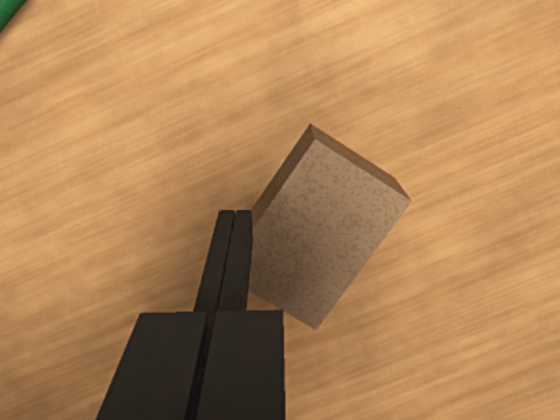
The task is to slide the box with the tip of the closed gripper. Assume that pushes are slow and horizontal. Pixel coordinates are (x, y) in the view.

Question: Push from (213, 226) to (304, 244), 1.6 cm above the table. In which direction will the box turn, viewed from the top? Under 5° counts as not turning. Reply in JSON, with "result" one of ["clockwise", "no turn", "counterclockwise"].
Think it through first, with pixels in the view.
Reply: In the view, it goes mostly right.
The center of mass is at (313, 223).
The push's line passes below the center of mass.
Pushing right, below the center of mass, turns it counterclockwise.
Answer: {"result": "counterclockwise"}
